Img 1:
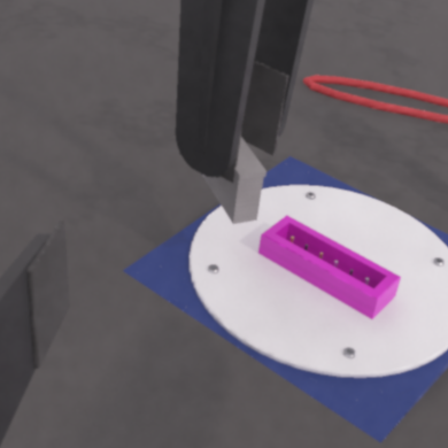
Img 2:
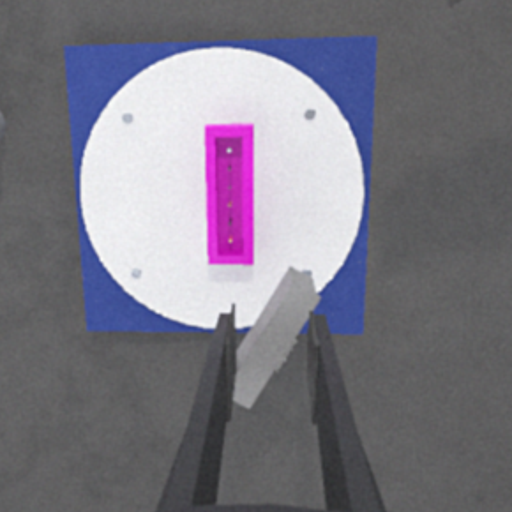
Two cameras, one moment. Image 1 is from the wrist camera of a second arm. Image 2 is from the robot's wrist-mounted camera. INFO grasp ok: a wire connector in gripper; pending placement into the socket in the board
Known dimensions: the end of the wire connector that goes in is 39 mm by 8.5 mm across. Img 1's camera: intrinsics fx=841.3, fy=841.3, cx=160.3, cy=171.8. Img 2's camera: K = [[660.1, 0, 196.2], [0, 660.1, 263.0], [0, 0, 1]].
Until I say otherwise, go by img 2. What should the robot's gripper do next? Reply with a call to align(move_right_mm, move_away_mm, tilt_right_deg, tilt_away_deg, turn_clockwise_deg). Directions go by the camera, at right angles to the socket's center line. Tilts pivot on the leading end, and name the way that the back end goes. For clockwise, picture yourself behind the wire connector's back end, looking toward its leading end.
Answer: align(-16.5, -36.2, 0, 0, -30)

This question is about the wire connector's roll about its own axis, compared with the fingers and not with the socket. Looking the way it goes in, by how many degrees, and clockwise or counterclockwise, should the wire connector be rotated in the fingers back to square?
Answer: It should be rotated 30° counterclockwise back to square.

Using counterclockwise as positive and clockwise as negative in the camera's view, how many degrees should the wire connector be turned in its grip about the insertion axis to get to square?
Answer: +30°

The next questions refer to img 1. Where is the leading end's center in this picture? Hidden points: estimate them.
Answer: x=222, y=188

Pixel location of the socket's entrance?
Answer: x=329, y=254

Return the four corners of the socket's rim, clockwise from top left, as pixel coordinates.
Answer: x=274, y=233, x=289, y=222, x=387, y=275, x=373, y=288

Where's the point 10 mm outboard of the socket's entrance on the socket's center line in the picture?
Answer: x=334, y=231

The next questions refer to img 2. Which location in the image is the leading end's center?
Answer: x=269, y=322

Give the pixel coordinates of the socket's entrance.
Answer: x=229, y=197

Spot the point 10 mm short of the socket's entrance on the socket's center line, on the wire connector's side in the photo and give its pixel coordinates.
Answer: x=227, y=203

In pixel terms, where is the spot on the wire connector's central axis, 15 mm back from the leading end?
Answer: x=270, y=341

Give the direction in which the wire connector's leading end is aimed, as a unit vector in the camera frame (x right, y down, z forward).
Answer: [0.10, -0.29, 0.95]

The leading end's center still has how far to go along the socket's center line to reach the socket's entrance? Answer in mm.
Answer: 14.5 mm

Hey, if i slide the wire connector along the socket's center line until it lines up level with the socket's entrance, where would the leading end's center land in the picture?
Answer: x=269, y=306

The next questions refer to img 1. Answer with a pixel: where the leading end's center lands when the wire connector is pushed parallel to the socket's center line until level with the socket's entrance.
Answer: x=218, y=221
